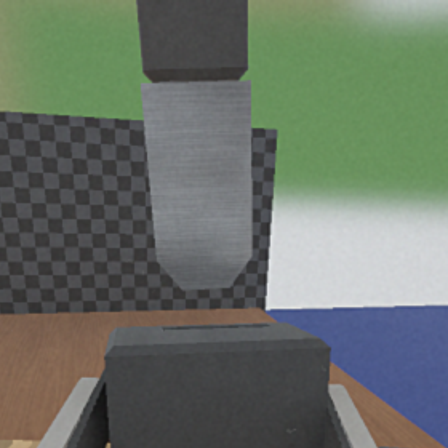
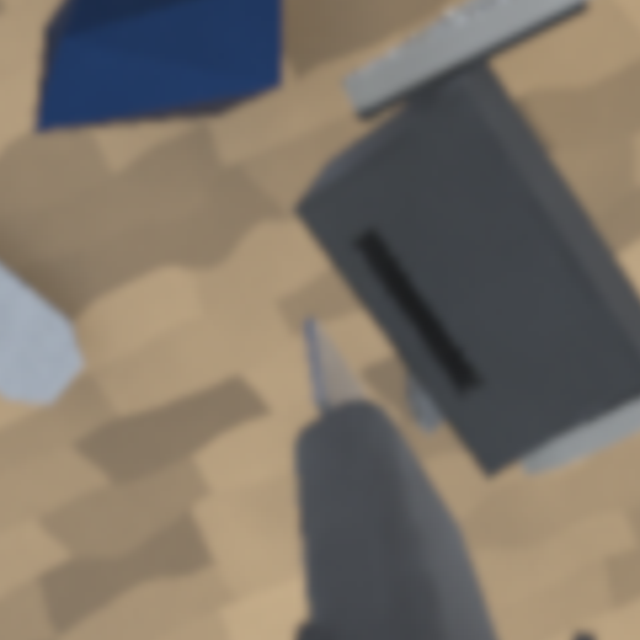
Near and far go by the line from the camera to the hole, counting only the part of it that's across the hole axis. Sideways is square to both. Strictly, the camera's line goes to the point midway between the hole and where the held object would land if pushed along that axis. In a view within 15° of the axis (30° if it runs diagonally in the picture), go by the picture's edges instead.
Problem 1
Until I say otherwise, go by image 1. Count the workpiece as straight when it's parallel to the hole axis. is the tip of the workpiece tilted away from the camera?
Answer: yes

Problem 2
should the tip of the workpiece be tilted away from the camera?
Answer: no

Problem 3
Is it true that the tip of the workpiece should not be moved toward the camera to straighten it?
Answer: No

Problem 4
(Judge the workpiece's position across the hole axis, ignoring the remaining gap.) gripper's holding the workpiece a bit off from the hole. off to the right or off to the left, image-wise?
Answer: to the left

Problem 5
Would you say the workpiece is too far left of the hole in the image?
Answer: Yes

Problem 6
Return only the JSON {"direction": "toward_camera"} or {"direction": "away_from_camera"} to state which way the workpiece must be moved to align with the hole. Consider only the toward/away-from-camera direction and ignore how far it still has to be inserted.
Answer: {"direction": "toward_camera"}

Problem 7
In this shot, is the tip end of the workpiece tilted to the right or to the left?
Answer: It's tilted to the right.

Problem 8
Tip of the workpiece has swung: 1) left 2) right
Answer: 2

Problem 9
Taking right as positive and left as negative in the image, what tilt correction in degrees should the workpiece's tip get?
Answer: -2°
